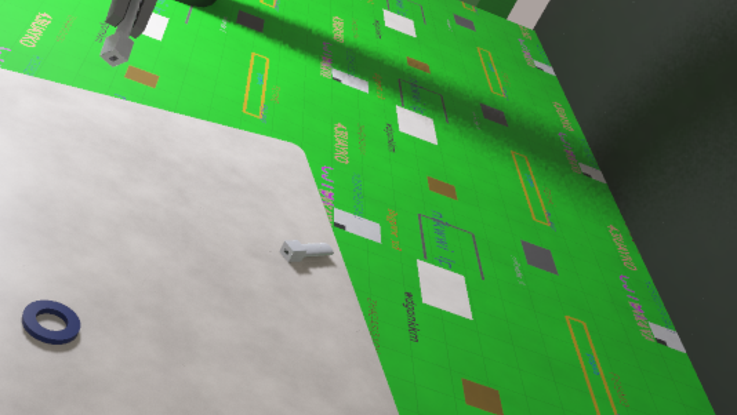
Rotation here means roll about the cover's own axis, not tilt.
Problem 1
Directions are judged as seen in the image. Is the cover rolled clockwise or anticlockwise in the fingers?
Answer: clockwise
